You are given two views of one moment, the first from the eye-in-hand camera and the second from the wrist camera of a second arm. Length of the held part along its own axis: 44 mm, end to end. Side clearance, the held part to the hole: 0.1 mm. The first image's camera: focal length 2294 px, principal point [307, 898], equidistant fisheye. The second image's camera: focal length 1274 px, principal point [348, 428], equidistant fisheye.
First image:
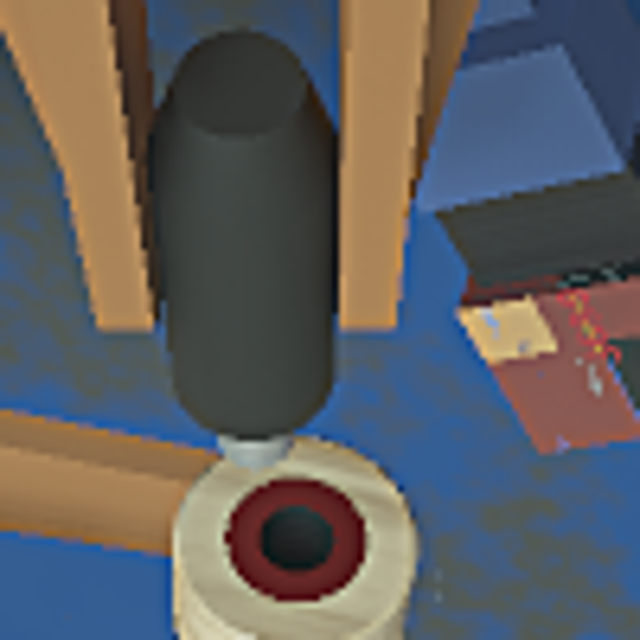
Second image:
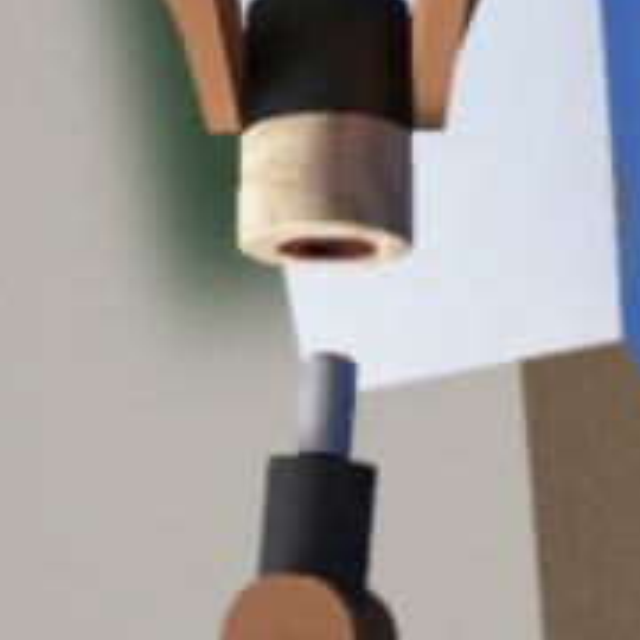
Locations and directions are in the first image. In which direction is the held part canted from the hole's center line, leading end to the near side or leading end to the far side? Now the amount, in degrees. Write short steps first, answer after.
If it were straight, the held part would be seen about 30° from end-on
It's seen about 26° from end-on
Its back end leans 30 - 26 = 4° to the near side, so its leading end points to the far side
=> Far side, 4 degrees

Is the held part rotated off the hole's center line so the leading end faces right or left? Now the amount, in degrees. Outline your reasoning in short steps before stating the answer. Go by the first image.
Leading end at [256, 439]
30 mm back along its center line: [246, 220]
If it were straight, that would be at [271, 191]
The difference has a component of 22.3 px left
At about 16.92 px/mm, that's 22.3 / 16.92 = 1.3 mm
Its back end leans asin(1.3 / 30) = 2° that way, so its leading end points right
=> Right, 2 degrees

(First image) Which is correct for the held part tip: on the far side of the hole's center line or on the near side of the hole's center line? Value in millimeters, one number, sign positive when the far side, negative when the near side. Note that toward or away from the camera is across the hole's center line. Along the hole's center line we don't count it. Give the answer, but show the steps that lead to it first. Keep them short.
The first image: leading end at [256, 439], hole at [296, 539]
The second image: leading end at [332, 355], hole at [326, 249]
Let g be the gap along the axis, d the offset away from the first image's camera, and s the offset to the right in the first image
s ≈ -3.4 mm
In the first image it looks 6.8 mm out along the axis: 0.46 g + 0.89 d + 0.02 s = 6.8
In the second image it looks 10.8 mm out along the axis: 0.97 g - 0.06 d + 0.24 s = 10.8
Solving: g = 12.1 mm, d = 1.5 mm
=> +1.5

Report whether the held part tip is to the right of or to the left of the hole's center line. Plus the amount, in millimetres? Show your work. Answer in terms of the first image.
Leading end at [256, 439], hole at [296, 539]
Gap along the axis ≈ 12.1 mm
Pushed straight in, it lands at [252, 518]
Its miss has a component of 45.6 px left
Scale that way ≈ 13.26 px/mm
Offset = 45.6 / 13.26 = 3.4 mm
=> Left, 3.4 mm

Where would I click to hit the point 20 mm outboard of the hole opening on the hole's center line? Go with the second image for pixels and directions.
[325, 436]

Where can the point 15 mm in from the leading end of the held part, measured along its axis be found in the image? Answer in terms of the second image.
[319, 502]

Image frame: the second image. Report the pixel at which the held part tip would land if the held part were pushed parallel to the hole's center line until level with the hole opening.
[332, 240]
